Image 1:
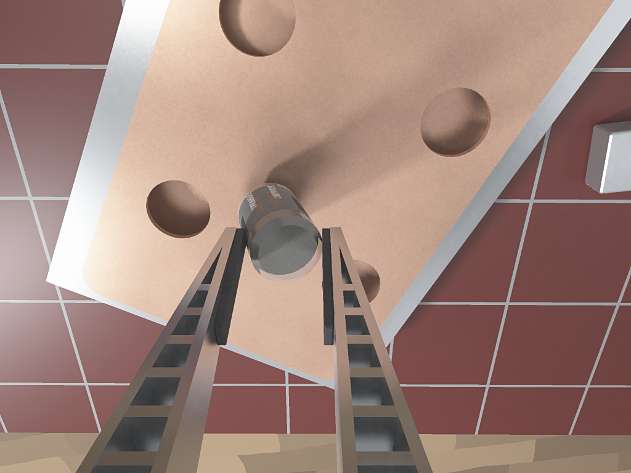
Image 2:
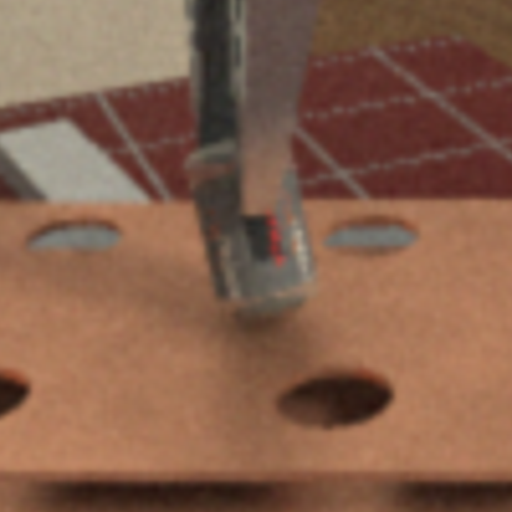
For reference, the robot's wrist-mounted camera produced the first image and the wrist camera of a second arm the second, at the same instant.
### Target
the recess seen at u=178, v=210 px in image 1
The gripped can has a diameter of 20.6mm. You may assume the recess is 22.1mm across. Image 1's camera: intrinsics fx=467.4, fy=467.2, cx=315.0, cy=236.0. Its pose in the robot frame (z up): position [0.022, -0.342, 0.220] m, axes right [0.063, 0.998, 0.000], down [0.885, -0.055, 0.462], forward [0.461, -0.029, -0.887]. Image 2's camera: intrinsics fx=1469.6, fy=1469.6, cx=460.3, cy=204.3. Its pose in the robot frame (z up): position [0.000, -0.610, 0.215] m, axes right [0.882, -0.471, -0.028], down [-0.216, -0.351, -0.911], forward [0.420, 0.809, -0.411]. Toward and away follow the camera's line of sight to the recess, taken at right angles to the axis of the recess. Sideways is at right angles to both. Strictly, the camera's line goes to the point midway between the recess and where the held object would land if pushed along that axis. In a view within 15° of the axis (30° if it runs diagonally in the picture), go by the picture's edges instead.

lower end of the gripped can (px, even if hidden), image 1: (267, 210)
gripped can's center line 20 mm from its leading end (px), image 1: (279, 233)
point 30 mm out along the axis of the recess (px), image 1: (151, 253)
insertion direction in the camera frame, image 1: [0.00, -0.46, 0.89]
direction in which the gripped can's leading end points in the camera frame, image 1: [-0.26, -0.40, 0.88]
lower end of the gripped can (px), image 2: (270, 307)
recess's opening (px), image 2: (334, 395)
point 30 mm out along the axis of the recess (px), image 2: (323, 249)
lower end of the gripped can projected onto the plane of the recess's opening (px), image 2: (272, 324)
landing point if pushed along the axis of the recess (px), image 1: (268, 205)
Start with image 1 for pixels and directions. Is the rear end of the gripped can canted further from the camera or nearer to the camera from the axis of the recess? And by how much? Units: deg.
9° nearer
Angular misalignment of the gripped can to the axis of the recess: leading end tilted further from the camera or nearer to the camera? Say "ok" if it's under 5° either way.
further
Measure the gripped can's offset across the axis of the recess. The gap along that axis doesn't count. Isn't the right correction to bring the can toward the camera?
No
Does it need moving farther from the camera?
Yes.
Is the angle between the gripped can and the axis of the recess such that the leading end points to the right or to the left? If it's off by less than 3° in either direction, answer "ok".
left
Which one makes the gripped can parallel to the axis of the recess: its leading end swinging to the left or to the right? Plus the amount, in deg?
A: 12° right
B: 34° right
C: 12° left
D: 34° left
A
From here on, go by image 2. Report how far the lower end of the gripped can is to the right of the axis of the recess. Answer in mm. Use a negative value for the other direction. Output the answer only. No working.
-10.6
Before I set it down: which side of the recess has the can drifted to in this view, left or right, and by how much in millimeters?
Left, 10.6 millimeters
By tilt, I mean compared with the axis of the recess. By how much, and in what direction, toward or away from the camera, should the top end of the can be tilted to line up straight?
14° toward the camera
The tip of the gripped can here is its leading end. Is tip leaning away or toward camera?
toward
